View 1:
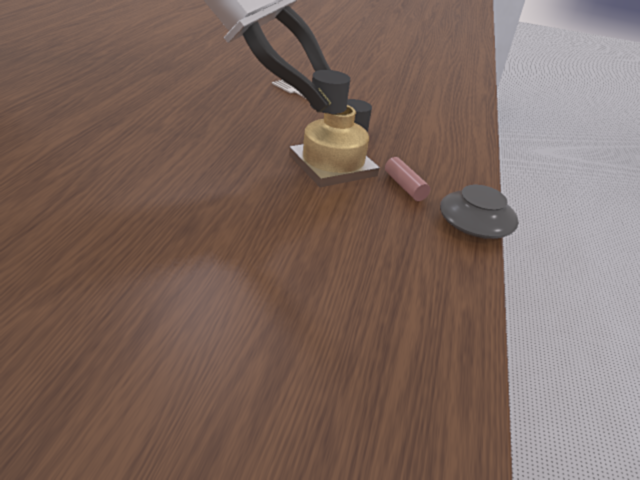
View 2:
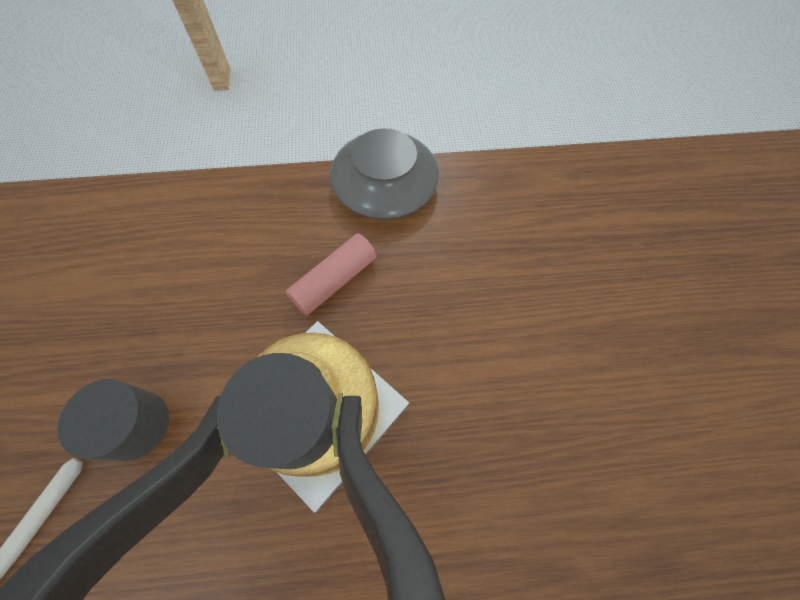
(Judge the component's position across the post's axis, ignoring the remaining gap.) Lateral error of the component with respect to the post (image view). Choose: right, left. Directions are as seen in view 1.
Left
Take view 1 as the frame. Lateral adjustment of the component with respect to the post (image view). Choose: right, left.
Right
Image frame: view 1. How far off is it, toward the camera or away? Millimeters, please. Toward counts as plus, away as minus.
-2 mm
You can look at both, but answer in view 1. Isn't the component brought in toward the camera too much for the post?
No
